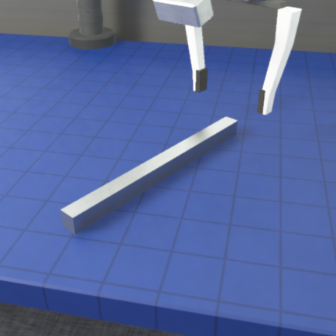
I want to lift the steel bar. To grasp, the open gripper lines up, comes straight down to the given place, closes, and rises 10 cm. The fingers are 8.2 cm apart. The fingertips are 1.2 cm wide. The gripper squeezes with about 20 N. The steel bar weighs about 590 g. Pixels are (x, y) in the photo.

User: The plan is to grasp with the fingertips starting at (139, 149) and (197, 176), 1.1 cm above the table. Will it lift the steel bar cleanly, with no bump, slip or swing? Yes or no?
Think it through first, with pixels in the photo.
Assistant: Way in: clear.
The fingers overlap it by 0.8 cm from their tips.
Width at the pads: 1.6 cm
Once gripped, the pads press on it head-on.
Weight: about 590 g
Center of mass: (163, 165), 0.5 cm horizontally from the middle of where it's gripped
The pads can hold that.
Answer: Yes
